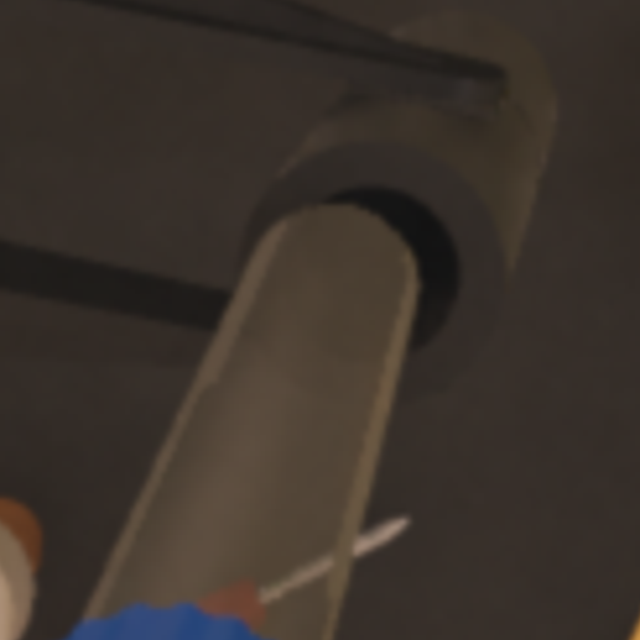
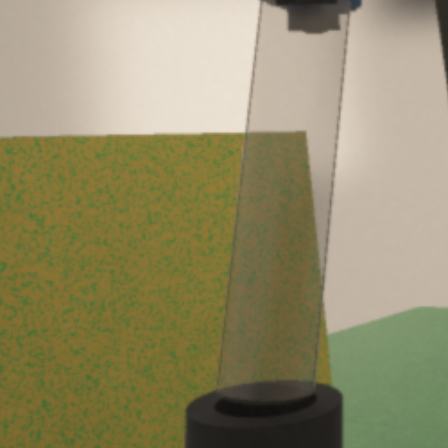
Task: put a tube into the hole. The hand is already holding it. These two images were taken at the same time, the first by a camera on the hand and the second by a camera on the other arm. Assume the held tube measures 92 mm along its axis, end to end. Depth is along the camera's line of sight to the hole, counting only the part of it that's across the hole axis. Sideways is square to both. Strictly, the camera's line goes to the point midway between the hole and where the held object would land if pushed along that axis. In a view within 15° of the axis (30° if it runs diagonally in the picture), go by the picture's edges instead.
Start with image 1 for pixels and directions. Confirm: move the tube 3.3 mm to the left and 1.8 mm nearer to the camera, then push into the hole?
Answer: Not yet. That move goes the wrong way. Swing the tube's tail end 4 deg to the left and 3 deg nearer to the camera, pivoting on its tip. Shift the tube 3.3 mm to the right and 1.8 mm nearer to the camera. Then push it straight in.
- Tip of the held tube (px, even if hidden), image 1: [333, 282]
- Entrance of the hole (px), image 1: [371, 274]
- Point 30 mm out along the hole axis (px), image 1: [318, 377]
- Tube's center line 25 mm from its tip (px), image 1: [296, 389]
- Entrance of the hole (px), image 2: [266, 401]
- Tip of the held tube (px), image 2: [265, 393]
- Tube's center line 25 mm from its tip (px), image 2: [279, 262]
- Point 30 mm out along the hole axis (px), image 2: [269, 248]
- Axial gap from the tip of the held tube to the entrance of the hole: 2.5 mm
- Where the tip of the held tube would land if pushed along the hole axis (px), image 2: [265, 407]
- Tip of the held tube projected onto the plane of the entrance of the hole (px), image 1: [338, 275]
